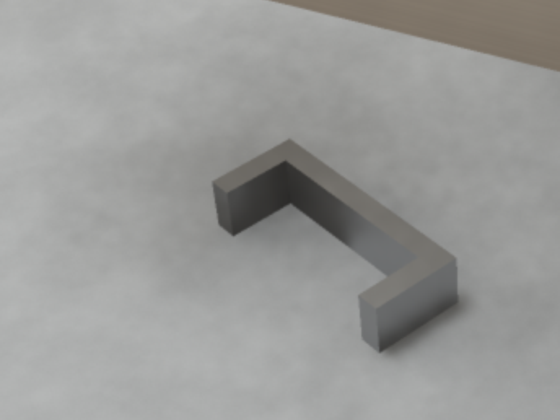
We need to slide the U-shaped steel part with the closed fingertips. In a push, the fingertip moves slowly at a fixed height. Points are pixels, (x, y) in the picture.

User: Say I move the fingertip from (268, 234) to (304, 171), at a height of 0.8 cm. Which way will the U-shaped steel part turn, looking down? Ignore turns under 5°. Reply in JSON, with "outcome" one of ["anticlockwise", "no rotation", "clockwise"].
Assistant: {"outcome": "clockwise"}

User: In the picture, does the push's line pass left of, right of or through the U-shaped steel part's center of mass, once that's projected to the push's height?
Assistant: Left of it

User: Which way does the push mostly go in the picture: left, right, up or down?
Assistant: up
